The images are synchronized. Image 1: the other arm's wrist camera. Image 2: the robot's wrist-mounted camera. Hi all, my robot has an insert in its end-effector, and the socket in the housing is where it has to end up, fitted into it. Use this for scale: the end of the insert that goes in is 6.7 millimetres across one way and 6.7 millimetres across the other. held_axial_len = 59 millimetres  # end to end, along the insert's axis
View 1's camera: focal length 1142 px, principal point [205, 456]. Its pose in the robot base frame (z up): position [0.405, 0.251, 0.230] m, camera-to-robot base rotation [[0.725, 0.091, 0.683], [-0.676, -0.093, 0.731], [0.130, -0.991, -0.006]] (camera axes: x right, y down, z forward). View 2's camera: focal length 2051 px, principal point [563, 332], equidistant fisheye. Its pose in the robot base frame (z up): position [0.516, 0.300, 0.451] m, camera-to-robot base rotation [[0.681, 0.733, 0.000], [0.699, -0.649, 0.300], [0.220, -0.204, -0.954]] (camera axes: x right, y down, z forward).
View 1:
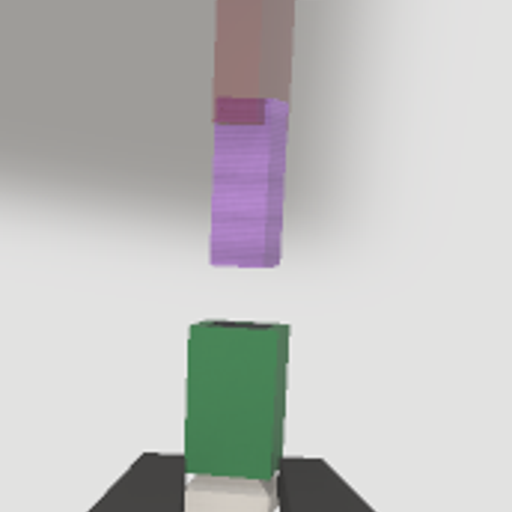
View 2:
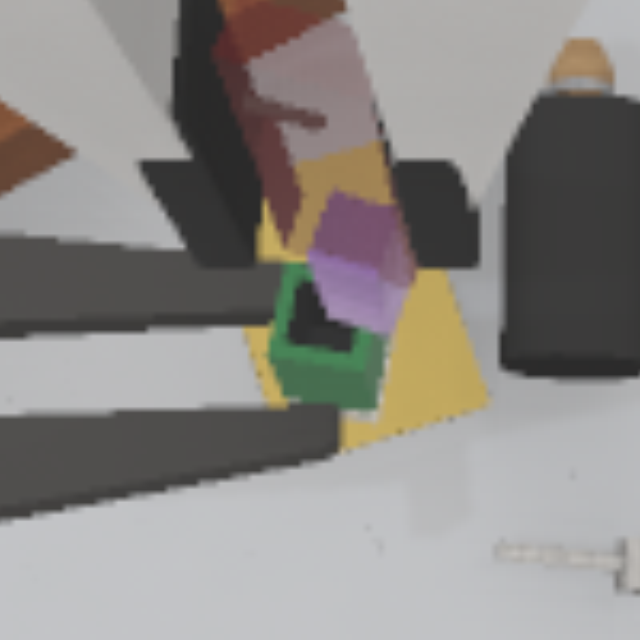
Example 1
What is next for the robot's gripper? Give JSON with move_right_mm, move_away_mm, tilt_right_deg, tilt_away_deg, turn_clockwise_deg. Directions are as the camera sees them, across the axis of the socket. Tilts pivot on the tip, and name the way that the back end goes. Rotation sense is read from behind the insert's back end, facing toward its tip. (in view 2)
{"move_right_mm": -5.0, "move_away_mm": 1.5, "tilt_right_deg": 1, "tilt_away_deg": 0, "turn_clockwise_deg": -9}

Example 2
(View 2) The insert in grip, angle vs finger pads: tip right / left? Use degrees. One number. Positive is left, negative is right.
1

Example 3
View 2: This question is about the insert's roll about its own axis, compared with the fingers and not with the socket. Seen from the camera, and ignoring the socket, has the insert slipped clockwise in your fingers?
Yes

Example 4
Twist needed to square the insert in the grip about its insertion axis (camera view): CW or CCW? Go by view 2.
CCW
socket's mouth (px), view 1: [240, 325]
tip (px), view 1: [245, 266]
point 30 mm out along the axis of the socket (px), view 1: [253, 56]
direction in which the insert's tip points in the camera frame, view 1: [-0.04, 0.98, 0.22]
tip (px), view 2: [371, 297]
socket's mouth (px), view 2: [324, 316]
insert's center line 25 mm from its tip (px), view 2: [347, 210]
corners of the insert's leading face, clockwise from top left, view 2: [350, 257], [414, 276], [392, 338], [328, 318]
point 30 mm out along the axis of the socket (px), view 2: [295, 215]
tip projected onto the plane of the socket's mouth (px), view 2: [375, 317]
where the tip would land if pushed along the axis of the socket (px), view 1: [242, 321]

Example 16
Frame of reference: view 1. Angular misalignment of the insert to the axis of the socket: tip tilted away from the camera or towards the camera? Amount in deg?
1° away
